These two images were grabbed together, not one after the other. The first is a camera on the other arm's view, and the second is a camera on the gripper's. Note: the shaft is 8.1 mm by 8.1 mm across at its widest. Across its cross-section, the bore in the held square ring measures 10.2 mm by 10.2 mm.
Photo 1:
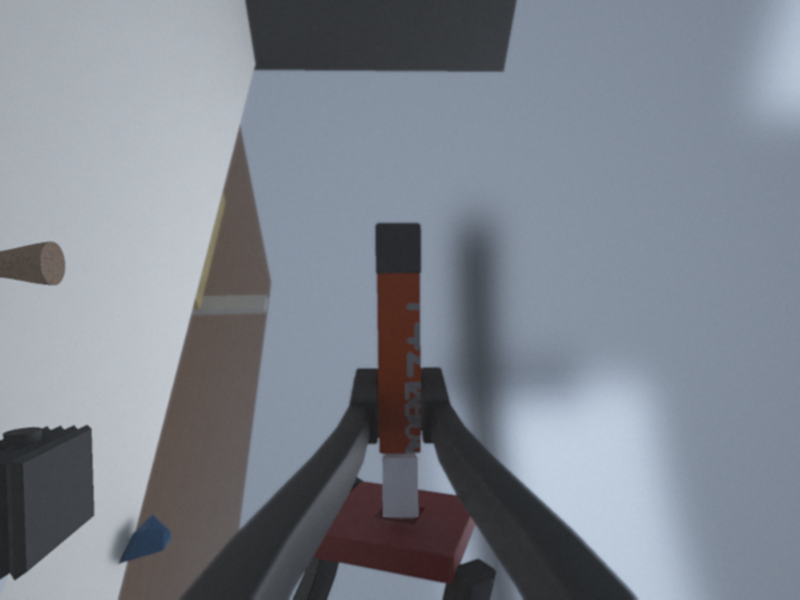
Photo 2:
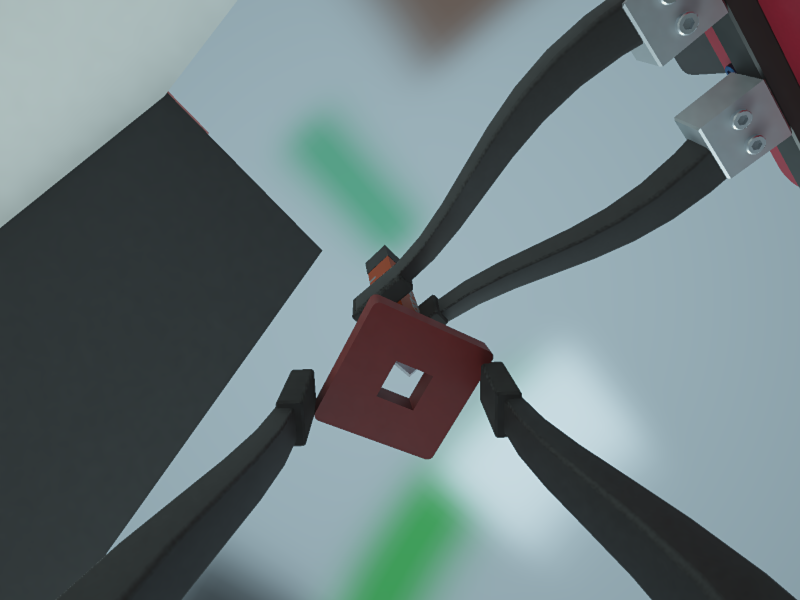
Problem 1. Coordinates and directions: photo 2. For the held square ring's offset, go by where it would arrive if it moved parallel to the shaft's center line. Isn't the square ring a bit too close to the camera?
No
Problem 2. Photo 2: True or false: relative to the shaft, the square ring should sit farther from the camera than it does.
False
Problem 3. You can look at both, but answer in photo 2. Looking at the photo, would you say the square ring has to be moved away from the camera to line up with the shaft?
No
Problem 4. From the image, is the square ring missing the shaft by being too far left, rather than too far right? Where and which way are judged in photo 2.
Yes
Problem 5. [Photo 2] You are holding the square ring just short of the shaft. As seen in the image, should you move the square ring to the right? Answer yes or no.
Yes
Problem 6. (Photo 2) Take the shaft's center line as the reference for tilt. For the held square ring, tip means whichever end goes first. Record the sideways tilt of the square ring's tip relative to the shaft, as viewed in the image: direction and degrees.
Left, 3°
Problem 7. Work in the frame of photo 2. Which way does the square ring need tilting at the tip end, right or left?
Right
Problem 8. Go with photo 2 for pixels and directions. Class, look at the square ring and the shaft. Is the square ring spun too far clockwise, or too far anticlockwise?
anticlockwise
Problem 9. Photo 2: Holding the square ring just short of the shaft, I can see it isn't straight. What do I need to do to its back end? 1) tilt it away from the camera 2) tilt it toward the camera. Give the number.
1
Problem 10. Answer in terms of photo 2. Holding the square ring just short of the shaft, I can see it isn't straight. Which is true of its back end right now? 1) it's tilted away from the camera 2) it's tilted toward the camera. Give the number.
2
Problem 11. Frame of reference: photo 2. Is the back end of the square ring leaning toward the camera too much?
Yes
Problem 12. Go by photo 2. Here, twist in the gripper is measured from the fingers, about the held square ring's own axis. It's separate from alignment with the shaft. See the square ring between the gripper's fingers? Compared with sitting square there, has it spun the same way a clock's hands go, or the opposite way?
It has spun the same way as a clock's hands, by 30°.
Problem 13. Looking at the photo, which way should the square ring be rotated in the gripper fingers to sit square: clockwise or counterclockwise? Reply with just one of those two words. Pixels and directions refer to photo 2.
counterclockwise
